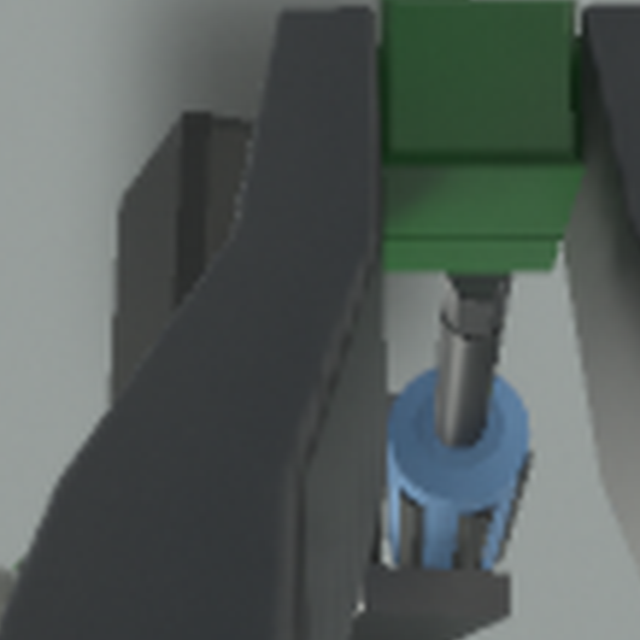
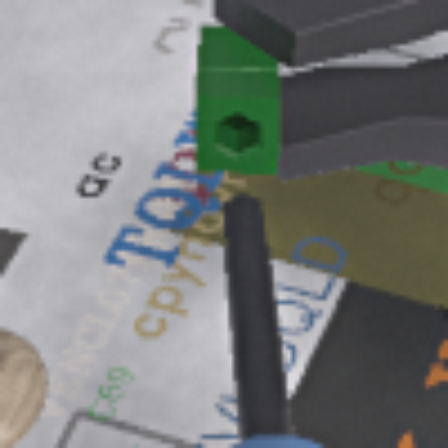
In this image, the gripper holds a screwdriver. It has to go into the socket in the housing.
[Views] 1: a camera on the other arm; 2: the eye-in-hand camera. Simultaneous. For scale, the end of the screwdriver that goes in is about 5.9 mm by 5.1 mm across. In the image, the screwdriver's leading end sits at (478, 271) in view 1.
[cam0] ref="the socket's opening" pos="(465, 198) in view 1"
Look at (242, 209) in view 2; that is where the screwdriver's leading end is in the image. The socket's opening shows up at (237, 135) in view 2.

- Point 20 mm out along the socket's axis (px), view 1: (456, 272)
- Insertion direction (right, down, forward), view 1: [0.01, -0.33, -0.95]
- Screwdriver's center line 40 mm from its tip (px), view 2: (263, 411)
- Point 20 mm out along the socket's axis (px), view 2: (235, 213)
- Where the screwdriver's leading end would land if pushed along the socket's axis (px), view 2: (243, 146)
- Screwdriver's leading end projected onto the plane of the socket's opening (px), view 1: (488, 209)
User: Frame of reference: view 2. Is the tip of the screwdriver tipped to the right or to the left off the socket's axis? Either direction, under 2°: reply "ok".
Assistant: Left
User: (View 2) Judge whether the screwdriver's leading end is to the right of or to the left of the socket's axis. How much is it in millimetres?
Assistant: Right, 0.9 mm
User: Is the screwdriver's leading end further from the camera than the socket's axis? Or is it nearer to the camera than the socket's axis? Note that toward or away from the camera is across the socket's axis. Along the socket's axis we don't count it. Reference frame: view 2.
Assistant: Further
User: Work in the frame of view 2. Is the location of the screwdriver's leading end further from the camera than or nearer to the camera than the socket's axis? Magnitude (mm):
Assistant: Further, 1.7 mm
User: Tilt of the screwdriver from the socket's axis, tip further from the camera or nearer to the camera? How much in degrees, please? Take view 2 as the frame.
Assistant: Nearer, 0.2°
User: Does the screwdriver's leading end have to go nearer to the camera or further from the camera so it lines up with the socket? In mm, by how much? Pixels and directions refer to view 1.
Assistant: Further, 0.6 mm
